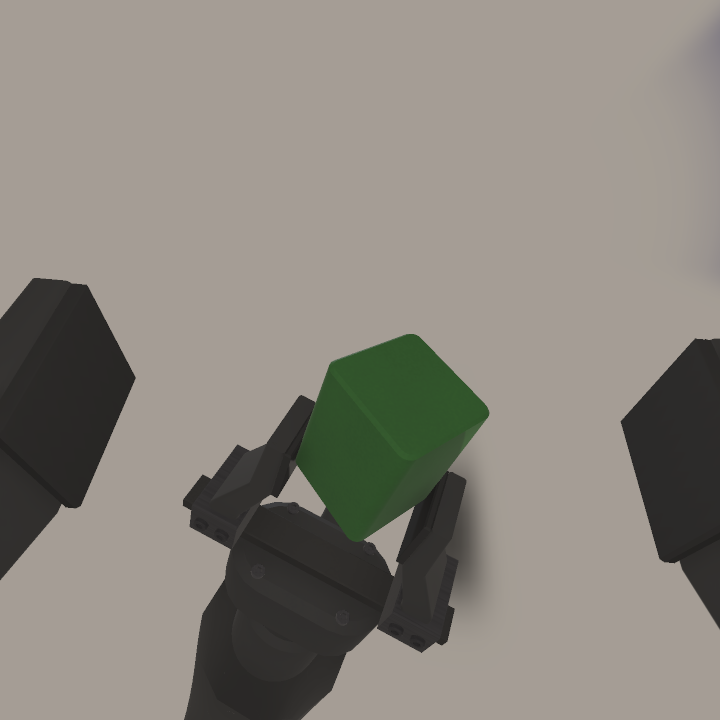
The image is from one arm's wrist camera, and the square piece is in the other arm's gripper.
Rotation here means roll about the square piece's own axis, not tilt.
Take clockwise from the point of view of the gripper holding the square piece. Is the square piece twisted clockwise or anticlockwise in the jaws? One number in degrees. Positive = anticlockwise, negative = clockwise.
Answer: 30
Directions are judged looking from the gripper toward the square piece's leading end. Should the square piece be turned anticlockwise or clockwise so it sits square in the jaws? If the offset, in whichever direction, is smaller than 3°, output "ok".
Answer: clockwise
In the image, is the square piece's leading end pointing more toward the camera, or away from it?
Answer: toward
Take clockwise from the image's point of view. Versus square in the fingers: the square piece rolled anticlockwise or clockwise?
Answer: clockwise
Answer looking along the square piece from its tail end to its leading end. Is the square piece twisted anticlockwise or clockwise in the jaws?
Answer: anticlockwise
